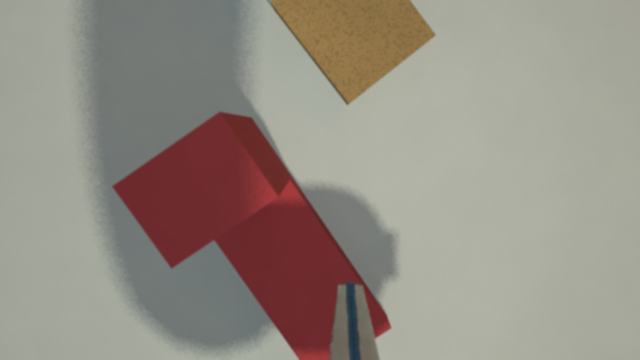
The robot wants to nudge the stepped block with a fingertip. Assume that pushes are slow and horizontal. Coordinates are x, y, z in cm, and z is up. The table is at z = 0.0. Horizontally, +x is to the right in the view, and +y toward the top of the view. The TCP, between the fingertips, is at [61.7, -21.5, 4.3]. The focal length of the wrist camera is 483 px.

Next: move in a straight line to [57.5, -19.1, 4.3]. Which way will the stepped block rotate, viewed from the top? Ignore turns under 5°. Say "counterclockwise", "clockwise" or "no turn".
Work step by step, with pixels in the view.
The push goes from [349, 295] to [211, 218].
In the view, it goes mostly left.
The center of mass is at [251, 218]. Projected to the push's height, it's at [241, 230].
The push's line passes through the center of mass.
Pushing left, through the center of mass, slides it with almost no turn.
Answer: no turn

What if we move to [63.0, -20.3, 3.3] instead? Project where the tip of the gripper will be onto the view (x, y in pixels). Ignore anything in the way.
[386, 248]
